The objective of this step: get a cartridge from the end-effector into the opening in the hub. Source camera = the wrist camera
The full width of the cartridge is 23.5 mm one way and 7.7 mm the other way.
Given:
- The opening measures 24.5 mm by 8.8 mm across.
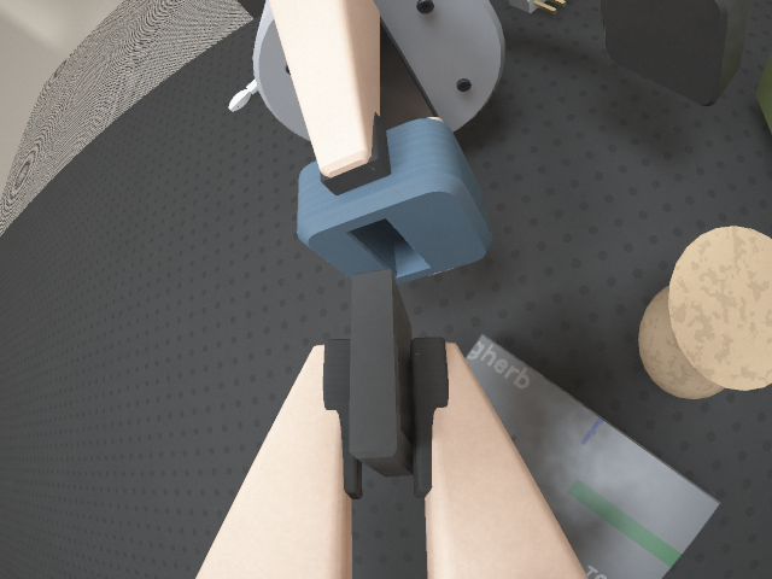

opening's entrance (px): (392, 251)
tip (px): (384, 299)
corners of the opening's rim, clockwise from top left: (348, 232), (385, 219), (428, 267), (397, 276)
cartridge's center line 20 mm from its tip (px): (386, 387)
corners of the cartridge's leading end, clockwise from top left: (358, 273), (387, 268), (406, 321), (382, 324)
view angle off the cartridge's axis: 58°
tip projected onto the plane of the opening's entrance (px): (380, 249)
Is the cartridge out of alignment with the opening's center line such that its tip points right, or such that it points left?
right
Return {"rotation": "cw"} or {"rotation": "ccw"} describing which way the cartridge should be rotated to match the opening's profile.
{"rotation": "ccw"}
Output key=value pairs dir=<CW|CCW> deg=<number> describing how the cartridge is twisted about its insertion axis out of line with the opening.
dir=CW deg=14
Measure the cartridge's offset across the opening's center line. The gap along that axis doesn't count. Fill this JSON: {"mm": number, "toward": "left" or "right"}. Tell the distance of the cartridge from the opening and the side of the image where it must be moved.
{"mm": 3, "toward": "right"}
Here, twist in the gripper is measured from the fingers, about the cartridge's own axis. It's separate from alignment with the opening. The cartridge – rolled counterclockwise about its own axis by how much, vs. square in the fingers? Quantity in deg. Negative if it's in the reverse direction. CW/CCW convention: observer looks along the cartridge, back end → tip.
12
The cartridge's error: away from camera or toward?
Toward the camera.
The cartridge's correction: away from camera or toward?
Away from the camera.
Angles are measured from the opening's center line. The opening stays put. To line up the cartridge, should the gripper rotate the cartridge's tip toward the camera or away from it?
Rotate the tip 7° toward the camera.
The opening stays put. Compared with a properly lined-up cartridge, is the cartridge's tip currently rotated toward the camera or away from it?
The tip is rotated 7° away from the camera.
